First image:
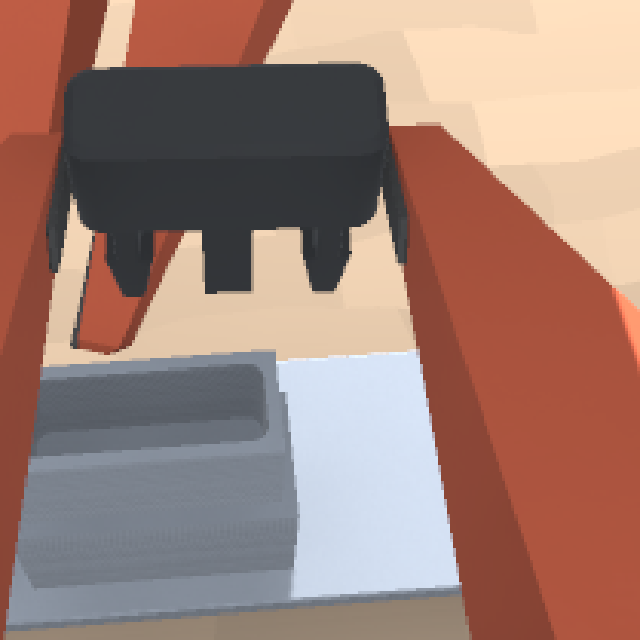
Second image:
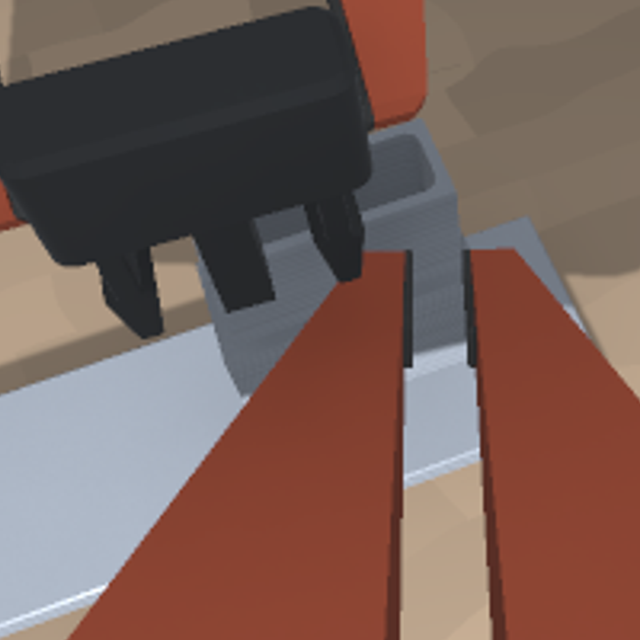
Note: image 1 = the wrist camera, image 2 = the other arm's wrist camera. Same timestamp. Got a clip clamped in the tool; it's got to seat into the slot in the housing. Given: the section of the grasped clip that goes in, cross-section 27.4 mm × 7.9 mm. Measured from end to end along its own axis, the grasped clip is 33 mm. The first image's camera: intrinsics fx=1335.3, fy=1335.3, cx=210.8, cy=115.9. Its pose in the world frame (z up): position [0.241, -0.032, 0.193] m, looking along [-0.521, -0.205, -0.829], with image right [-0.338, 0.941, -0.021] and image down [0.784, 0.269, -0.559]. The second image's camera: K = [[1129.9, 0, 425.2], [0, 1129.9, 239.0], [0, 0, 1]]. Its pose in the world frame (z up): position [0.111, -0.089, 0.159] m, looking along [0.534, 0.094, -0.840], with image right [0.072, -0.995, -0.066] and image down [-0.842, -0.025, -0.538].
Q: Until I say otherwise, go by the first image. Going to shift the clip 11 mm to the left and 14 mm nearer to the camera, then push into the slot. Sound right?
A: No. Twist the clip 3° anticlockwise, as seen from its rear end. Then make that move, and push it straight in.
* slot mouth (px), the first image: (142, 409)
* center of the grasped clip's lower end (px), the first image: (228, 264)
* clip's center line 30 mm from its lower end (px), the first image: (225, 121)
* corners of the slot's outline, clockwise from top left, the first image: (17, 381), (262, 362), (270, 439), (17, 458)
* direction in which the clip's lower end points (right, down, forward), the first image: [0.02, 0.56, 0.83]
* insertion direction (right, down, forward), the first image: [0.02, 0.56, 0.83]
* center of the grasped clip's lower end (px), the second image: (245, 279)
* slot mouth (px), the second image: (317, 193)
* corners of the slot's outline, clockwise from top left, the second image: (194, 201), (414, 129), (440, 185), (213, 261)
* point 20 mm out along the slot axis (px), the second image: (290, 88)
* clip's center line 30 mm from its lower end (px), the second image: (176, 103)
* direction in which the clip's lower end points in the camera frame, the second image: [0.07, 0.54, 0.84]
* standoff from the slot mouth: 8 mm
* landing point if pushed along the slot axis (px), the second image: (259, 314)
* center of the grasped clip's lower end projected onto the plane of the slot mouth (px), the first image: (228, 295)
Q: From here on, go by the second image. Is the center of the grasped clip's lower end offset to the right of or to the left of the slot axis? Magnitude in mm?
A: left, 11 mm
